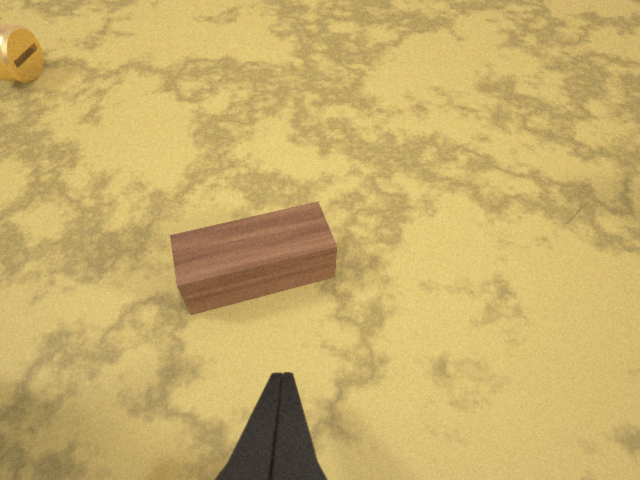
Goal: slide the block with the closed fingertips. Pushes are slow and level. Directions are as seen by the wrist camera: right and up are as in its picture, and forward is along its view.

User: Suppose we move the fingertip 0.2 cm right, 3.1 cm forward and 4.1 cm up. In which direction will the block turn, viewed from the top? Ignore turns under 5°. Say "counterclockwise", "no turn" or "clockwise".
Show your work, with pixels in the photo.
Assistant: The push goes from [282, 378] to [294, 245].
In the photo, it goes mostly up.
The center of mass is at [255, 257]. Projected to the push's height, it's at [254, 247].
The push's line passes right of the center of mass.
Pushing up, right of the center of mass, turns it counterclockwise.
Answer: counterclockwise

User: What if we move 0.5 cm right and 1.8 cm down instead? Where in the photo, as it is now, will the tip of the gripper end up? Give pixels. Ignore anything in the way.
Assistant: [297, 435]

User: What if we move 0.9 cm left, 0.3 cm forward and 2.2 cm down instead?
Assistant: [254, 443]
